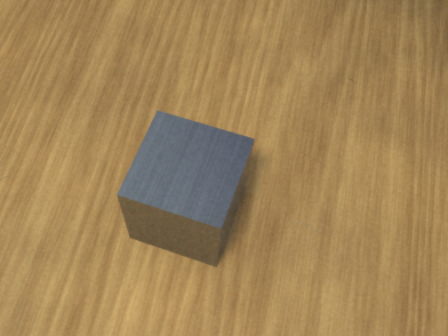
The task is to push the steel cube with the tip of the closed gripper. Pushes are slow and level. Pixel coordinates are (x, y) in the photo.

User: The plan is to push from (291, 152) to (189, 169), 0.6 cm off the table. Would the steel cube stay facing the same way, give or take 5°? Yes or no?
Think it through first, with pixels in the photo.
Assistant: In the photo, it goes mostly left.
The center of mass is at (188, 191). Projected to the push's height, it's at (188, 206).
The push's line passes above the center of mass.
Pushing left, above the center of mass, turns it counterclockwise.
Answer: No
